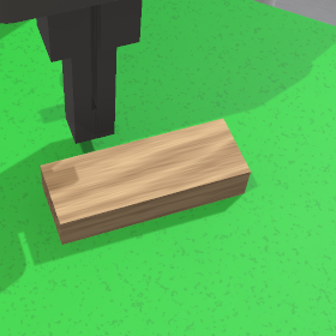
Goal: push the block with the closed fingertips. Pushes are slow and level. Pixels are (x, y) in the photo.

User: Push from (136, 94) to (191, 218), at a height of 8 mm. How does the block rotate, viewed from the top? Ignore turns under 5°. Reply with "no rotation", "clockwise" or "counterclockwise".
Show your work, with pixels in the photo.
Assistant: In the photo, it goes mostly down.
The center of mass is at (144, 179).
The push's line passes right of the center of mass.
Pushing down, right of the center of mass, turns it clockwise.
Answer: clockwise
